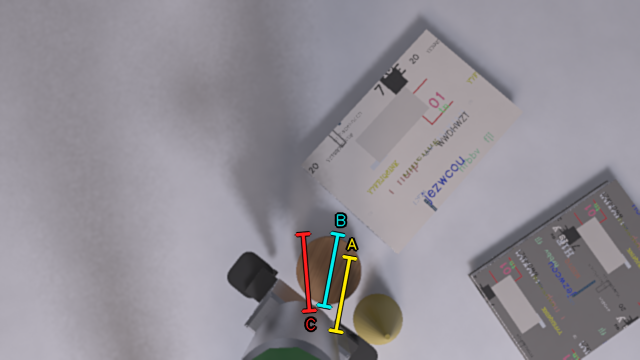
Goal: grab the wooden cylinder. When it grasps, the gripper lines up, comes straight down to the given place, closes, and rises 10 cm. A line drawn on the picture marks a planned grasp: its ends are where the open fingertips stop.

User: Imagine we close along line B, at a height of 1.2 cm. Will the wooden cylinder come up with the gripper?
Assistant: Yes
